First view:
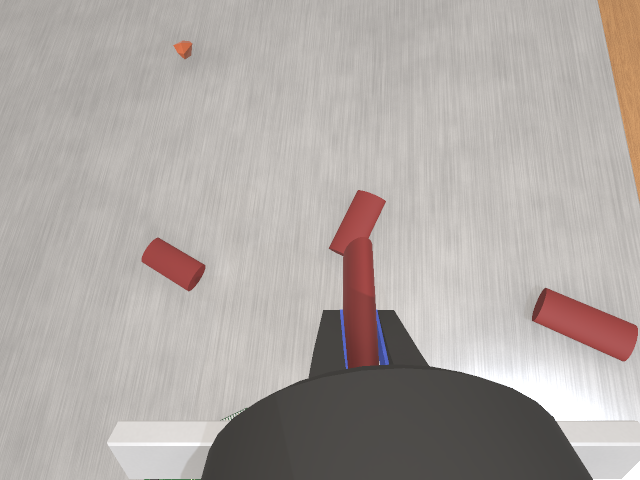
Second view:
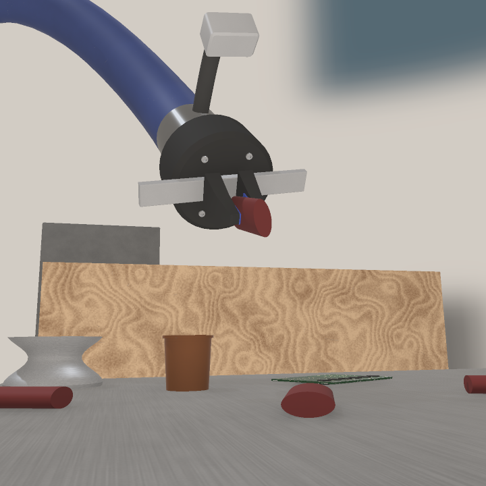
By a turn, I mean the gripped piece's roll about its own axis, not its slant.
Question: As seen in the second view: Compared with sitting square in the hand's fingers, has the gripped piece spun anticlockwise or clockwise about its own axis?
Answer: anticlockwise

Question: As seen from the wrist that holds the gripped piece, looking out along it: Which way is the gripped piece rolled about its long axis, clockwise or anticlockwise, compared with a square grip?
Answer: clockwise

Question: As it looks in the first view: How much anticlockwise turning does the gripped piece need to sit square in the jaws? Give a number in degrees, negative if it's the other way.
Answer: 7
